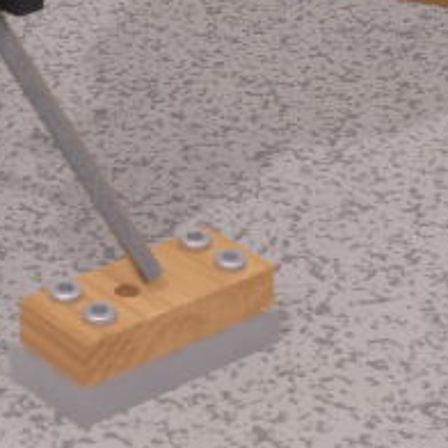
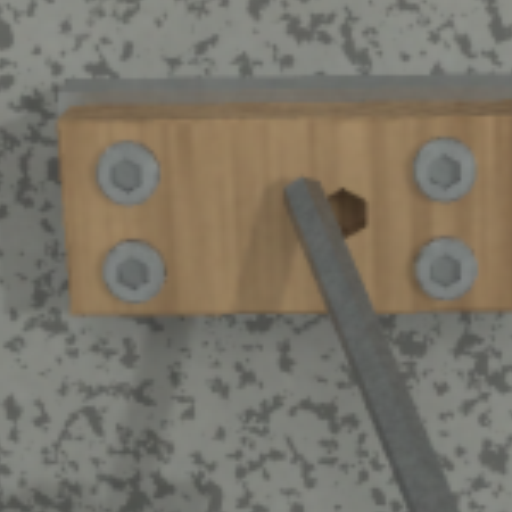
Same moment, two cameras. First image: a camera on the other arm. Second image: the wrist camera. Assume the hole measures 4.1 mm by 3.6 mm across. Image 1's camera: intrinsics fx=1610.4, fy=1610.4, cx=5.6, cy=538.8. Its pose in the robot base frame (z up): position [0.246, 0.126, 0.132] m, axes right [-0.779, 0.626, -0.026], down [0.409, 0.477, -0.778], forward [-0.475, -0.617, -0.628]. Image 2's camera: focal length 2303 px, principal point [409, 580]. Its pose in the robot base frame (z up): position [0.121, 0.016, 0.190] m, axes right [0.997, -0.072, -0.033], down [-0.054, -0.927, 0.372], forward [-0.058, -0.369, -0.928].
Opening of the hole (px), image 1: [127, 291]
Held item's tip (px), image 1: [154, 277]
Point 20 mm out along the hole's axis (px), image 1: [130, 162]
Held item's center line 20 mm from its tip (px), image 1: [80, 160]
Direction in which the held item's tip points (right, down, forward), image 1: [0.55, 0.76, 0.36]
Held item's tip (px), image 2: [301, 191]
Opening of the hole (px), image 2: [343, 214]
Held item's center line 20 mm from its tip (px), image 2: [375, 369]
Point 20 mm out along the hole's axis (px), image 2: [326, 278]
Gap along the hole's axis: 2 mm
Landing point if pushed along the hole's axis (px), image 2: [303, 185]
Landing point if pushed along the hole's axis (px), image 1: [153, 290]

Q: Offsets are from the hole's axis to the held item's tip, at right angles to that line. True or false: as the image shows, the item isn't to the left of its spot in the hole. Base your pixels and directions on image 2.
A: False

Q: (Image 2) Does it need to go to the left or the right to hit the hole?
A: right

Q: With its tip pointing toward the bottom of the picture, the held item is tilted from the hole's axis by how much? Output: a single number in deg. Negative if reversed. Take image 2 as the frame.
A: -27.4

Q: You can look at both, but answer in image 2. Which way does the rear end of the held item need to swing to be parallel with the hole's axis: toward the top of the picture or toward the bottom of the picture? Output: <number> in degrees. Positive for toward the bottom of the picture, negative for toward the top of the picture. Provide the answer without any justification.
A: -27.4

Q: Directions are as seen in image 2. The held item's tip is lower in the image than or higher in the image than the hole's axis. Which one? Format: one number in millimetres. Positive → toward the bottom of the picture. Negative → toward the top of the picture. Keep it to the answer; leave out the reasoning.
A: -2

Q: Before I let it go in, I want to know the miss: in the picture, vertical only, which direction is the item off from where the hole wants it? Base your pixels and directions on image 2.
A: Up

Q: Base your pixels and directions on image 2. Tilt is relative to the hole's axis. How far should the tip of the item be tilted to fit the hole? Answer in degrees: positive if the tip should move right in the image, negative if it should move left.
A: +18.7°

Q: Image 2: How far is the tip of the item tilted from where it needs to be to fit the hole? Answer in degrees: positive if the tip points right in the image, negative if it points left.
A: -18.7°
